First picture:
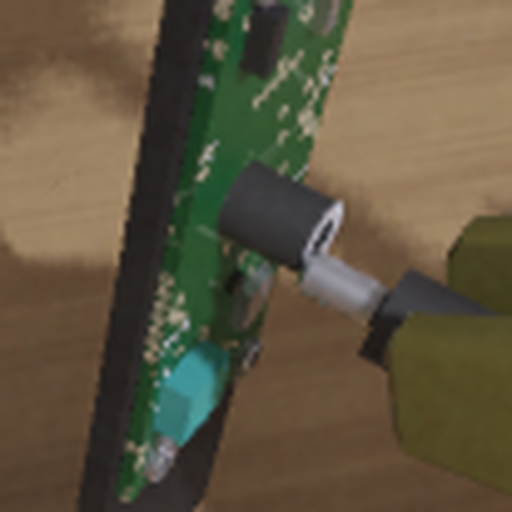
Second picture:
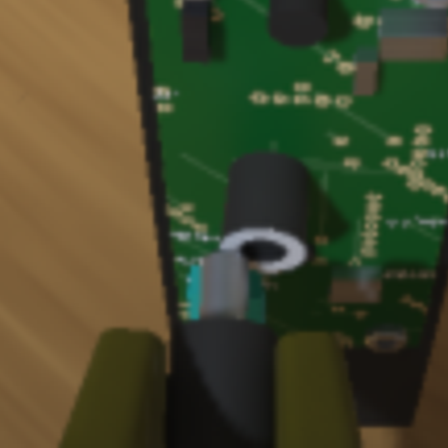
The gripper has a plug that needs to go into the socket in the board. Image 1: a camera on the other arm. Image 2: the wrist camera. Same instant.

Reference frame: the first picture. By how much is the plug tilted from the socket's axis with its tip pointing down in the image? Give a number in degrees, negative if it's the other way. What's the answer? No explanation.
-1

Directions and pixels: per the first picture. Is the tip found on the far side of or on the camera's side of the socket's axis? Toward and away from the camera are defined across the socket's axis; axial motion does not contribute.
camera's side

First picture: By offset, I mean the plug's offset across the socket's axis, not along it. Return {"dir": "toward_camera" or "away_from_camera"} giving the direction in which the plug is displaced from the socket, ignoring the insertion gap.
{"dir": "toward_camera"}

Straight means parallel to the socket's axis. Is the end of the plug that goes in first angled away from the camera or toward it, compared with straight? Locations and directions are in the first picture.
toward

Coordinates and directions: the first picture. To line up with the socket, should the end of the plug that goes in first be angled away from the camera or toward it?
away
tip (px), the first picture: [304, 267]
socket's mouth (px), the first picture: [321, 239]
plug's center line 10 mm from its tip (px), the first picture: [376, 307]
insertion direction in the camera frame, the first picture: [-0.79, -0.50, 0.35]
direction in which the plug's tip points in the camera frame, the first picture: [-0.82, -0.51, 0.24]
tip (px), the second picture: [225, 255]
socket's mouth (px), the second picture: [262, 251]
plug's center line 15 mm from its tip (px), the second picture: [222, 365]
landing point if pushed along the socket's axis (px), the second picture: [225, 253]
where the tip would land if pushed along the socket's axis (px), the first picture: [301, 266]

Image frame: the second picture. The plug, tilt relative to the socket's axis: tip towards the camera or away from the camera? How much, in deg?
5° towards

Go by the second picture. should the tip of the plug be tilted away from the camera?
yes

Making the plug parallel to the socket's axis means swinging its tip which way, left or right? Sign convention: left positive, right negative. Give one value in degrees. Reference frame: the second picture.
-4
